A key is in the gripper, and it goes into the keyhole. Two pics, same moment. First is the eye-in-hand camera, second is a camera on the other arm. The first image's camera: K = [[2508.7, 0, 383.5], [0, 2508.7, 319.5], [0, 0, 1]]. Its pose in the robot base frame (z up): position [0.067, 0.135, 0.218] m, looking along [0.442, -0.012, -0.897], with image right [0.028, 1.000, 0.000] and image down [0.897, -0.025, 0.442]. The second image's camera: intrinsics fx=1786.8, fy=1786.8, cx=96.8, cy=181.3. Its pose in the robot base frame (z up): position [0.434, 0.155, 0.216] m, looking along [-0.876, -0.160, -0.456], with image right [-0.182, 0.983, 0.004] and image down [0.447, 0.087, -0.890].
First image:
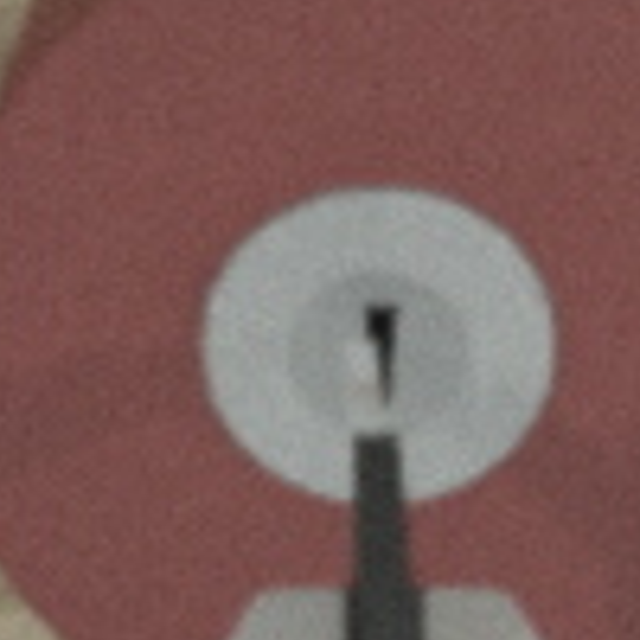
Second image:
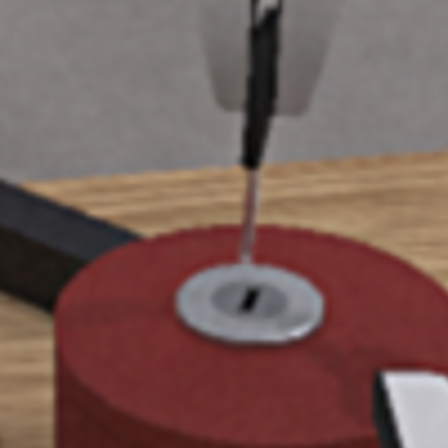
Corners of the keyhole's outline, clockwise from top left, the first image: (366, 302), (399, 305), (390, 406), (358, 403)

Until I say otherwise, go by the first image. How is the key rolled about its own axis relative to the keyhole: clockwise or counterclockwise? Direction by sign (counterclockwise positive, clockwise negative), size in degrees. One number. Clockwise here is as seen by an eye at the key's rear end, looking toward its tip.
4
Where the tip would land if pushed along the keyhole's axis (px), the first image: (362, 316)

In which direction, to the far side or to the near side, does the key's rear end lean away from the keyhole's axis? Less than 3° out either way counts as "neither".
Far side
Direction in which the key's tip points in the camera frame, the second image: [-0.03, 0.84, 0.54]
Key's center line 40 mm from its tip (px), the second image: (264, 65)
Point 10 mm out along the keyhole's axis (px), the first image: (378, 417)
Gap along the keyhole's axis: 6.8 mm
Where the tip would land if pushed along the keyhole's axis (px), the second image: (245, 290)
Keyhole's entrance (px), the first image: (378, 354)
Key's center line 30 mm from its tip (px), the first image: (377, 610)

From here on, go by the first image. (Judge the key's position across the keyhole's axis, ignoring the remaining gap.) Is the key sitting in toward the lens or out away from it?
in

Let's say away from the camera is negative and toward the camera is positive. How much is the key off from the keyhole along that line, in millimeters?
+3.2 mm
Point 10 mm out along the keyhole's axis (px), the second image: (252, 252)
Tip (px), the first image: (361, 357)
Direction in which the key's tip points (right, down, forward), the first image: [-0.04, -0.52, 0.86]
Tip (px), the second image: (247, 258)
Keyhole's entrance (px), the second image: (249, 300)
